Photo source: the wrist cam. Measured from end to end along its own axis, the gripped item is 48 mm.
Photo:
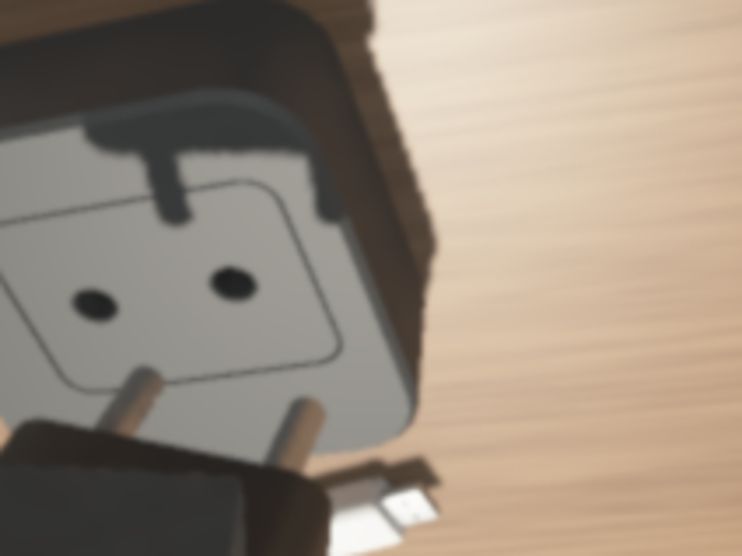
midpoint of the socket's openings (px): (163,295)
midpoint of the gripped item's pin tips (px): (227,394)
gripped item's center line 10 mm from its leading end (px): (198,447)
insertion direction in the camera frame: [0.11, -0.63, 0.77]
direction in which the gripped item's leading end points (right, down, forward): [0.26, -0.42, 0.87]
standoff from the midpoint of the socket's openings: 0.0181 m
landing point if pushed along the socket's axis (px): (251,281)
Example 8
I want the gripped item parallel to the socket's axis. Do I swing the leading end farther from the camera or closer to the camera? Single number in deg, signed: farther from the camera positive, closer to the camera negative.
-11.5
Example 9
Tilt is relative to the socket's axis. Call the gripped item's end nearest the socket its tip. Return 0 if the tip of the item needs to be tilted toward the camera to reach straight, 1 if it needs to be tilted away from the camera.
0
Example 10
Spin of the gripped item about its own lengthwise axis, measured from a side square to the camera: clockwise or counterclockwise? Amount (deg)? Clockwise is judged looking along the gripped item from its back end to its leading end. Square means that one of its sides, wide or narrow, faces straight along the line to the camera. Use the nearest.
22.6° counterclockwise
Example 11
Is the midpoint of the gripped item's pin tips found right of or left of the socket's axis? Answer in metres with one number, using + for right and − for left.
0.0103
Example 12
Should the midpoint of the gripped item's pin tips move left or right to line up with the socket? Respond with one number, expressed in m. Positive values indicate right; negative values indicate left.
-0.0103
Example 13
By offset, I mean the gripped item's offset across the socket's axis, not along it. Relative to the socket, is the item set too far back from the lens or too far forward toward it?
Too far forward toward the lens, 6.0 mm.
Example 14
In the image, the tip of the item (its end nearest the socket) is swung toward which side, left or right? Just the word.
right
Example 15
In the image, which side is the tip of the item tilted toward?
Right
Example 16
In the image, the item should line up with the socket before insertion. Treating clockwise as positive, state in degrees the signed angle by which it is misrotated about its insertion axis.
+17.8°
